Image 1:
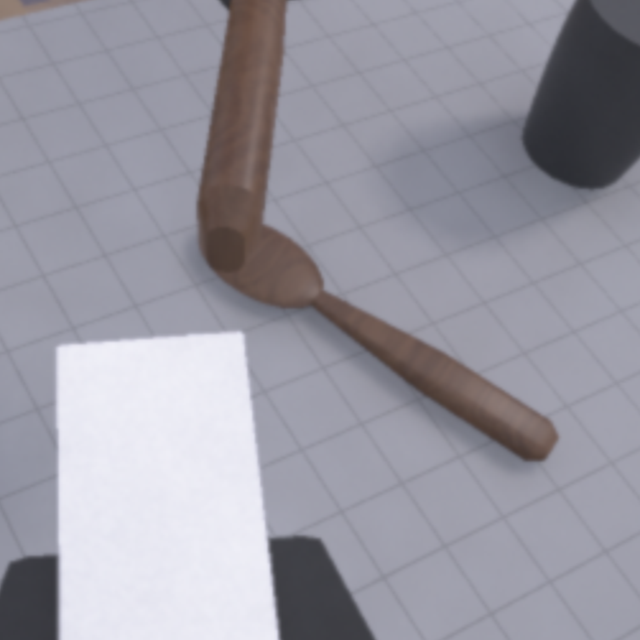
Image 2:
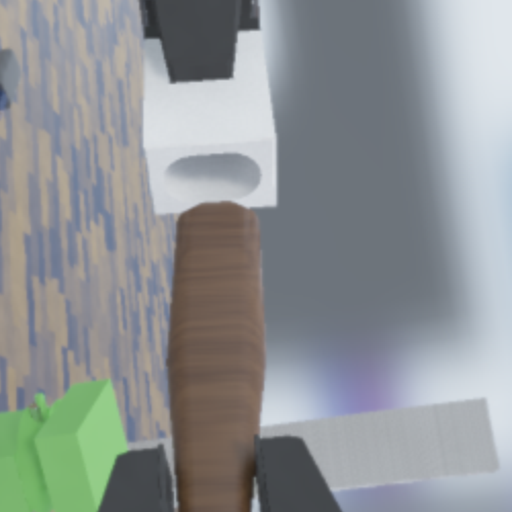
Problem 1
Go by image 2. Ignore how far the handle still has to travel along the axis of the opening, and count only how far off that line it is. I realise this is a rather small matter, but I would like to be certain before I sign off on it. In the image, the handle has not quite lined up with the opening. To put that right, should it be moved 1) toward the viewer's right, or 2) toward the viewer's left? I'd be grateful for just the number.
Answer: 2
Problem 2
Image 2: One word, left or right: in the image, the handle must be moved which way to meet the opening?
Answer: left
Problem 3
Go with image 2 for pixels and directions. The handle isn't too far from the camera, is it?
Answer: No, it isn't.
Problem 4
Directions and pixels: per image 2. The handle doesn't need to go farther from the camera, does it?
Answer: Yes, it does.
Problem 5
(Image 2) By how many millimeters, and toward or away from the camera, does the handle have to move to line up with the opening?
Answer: 9.5 mm away from the camera.
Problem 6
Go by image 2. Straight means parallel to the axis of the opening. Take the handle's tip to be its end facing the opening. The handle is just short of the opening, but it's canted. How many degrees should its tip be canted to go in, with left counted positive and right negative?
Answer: +2°
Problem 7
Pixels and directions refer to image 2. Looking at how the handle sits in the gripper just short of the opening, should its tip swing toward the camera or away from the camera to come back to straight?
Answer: Its tip should swing 12° toward the camera.
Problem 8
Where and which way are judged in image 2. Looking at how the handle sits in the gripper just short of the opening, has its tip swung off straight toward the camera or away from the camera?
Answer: Its tip has swung 12° away from the camera.
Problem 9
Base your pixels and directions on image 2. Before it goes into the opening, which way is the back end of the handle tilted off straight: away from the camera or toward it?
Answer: The back end is tilted 12° toward the camera.
